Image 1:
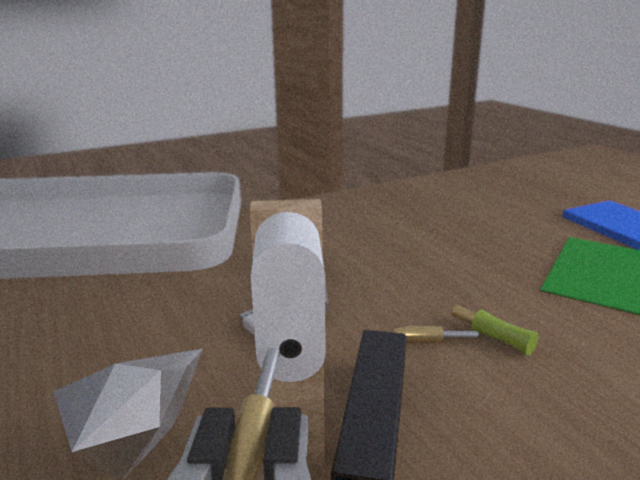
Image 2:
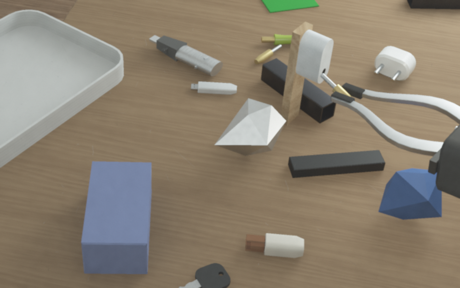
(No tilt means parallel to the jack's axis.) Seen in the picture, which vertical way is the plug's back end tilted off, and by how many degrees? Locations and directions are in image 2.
Down, 18.0°
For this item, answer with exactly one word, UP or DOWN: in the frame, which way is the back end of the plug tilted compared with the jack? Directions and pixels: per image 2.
DOWN
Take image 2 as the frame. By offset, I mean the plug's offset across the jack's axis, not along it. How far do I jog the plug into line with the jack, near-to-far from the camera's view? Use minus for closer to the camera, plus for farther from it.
+3.6 mm
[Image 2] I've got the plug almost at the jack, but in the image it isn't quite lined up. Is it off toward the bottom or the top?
bottom
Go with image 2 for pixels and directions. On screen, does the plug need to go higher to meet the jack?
Yes
